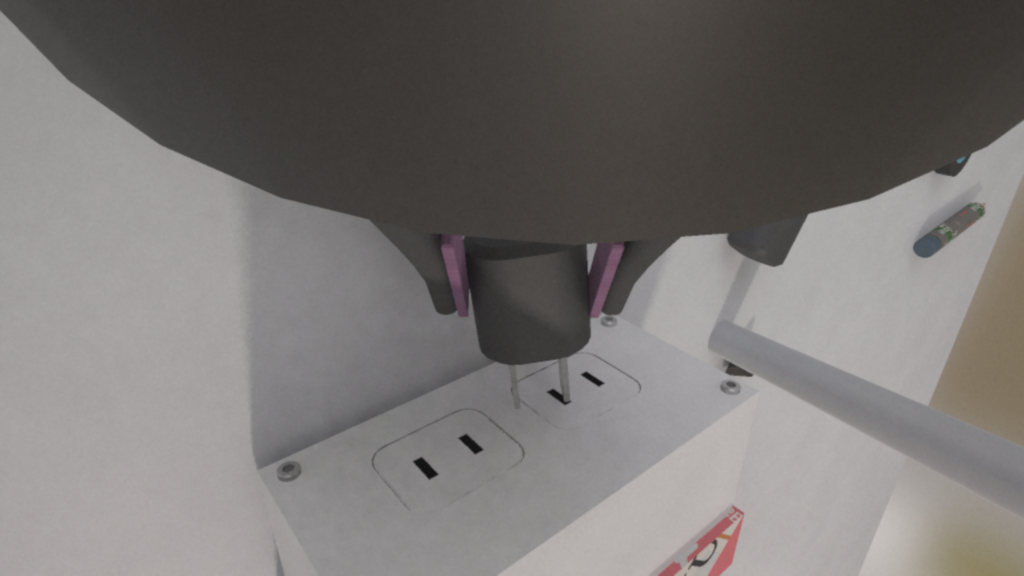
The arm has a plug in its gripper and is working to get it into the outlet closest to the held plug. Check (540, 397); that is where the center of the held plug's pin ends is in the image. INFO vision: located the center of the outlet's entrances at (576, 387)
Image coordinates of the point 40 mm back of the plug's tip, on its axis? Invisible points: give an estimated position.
(526, 262)
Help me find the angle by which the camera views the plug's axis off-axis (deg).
48.4°
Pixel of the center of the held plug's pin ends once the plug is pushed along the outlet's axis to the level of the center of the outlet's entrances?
(540, 408)
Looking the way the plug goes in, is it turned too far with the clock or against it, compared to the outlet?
With it
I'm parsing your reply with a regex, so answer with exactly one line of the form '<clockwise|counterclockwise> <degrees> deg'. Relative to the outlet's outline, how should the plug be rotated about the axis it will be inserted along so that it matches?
counterclockwise 33.0 deg
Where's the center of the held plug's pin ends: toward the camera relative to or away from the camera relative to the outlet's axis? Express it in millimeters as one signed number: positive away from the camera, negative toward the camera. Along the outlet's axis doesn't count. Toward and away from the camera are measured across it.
-10
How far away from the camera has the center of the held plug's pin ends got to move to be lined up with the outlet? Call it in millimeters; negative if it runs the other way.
10
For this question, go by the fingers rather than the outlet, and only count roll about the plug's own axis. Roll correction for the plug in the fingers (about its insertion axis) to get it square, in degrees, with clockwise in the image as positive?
6.6°
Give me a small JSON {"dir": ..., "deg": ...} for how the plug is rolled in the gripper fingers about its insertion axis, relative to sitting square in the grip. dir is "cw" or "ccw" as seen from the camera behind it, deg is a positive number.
{"dir": "ccw", "deg": 6.6}
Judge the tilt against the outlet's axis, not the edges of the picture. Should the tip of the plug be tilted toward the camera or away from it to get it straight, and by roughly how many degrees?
Toward the camera, 4.1°
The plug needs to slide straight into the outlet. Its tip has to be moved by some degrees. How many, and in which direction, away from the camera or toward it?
4.1 degrees, toward the camera.
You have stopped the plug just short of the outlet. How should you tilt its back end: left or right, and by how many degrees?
Right, 5.5°
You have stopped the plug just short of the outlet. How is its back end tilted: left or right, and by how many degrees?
Left, 5.5°
